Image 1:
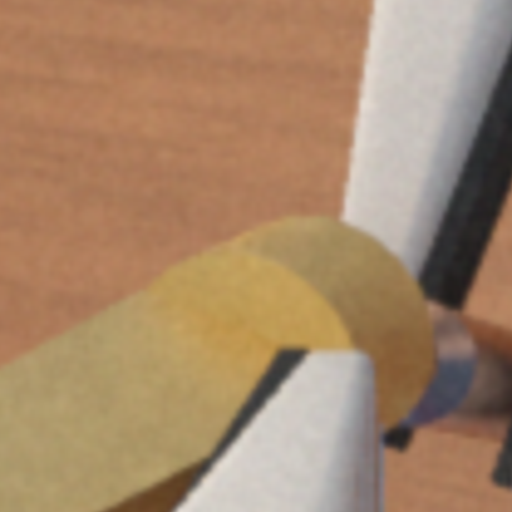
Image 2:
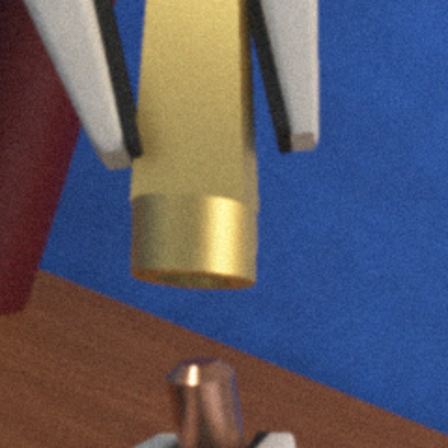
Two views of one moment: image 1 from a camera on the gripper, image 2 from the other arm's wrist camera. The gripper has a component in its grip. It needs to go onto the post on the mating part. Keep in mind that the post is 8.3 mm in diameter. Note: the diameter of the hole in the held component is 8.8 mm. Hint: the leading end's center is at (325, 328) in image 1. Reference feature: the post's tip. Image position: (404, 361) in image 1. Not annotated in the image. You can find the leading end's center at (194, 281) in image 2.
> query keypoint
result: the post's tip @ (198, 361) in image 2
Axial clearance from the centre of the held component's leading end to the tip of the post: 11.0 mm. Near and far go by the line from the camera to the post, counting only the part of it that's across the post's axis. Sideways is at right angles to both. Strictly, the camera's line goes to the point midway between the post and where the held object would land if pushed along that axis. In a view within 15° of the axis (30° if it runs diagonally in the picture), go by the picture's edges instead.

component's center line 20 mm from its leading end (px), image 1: (141, 426)
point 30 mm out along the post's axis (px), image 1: (216, 314)
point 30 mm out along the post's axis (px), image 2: (159, 126)
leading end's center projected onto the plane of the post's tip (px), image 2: (207, 362)
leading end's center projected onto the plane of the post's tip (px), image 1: (387, 345)
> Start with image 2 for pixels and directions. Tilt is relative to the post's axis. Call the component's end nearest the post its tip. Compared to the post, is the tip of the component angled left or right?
Left.
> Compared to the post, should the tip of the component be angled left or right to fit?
Right.
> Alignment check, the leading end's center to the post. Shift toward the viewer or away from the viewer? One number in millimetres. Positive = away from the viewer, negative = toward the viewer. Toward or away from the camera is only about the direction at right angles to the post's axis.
1.1
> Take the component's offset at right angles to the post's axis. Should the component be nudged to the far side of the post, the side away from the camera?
Yes
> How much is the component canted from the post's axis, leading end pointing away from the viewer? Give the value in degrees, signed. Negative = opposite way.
-21
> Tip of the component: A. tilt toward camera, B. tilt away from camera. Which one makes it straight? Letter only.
B
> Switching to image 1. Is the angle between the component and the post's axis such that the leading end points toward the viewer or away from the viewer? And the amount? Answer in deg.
3° toward
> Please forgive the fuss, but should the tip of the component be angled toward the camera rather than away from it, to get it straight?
No
